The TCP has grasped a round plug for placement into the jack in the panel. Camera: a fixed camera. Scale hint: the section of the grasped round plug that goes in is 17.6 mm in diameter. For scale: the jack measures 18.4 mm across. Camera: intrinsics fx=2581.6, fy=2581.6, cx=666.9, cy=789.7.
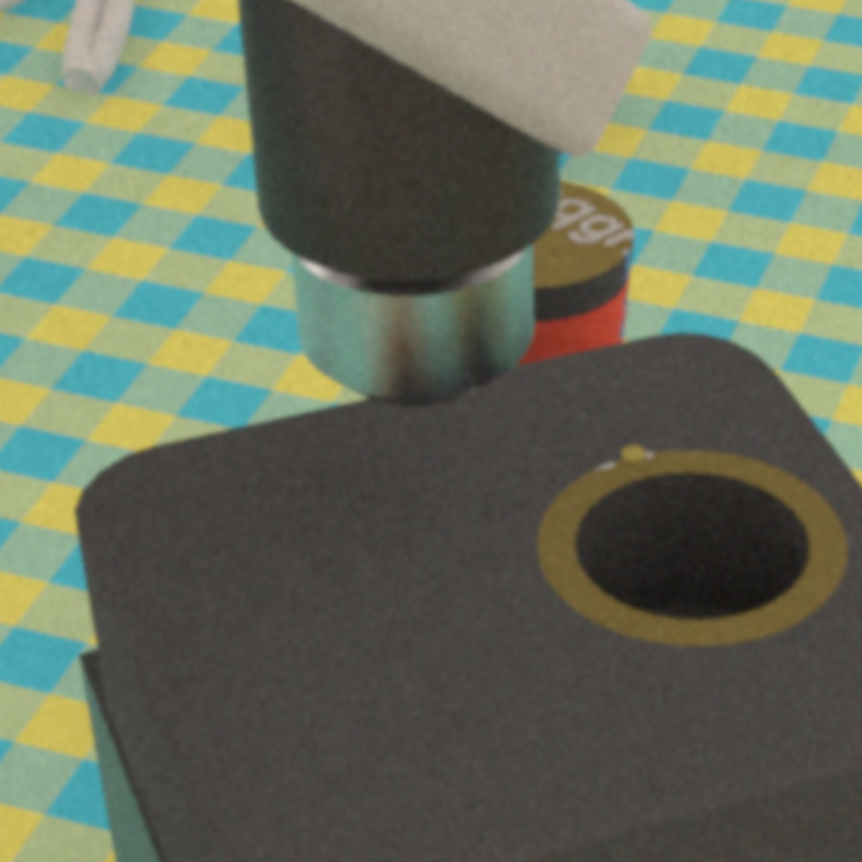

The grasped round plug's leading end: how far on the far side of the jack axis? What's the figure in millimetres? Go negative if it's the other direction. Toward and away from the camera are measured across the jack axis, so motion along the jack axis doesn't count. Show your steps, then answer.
Tip at [417, 358], jack at [692, 544]
Gap along the axis ≈ 12.8 mm
Pushed straight in, it lands at [425, 492]
Its miss has a component of 52.2 px away from the camera
Scale that way ≈ 7.91 px/mm
Offset = 52.2 / 7.91 = 6.6 mm
Final answer: 6.6
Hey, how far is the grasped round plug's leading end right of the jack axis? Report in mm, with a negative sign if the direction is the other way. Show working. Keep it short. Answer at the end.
Tip at [417, 358], jack at [692, 544]
Gap along the axis ≈ 12.8 mm
Pushed straight in, it lands at [425, 492]
Its miss has a component of 267.0 px left
Scale that way ≈ 12.72 px/mm
Offset = 267.0 / 12.72 = 21.0 mm
Final answer: -21.0
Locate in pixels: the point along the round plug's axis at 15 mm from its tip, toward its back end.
[408, 185]
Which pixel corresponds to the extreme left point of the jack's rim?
[574, 544]
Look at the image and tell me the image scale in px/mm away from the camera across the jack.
8.1
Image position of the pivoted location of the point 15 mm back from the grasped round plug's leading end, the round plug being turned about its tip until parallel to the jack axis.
[408, 185]
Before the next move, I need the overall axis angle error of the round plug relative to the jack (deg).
0 degrees
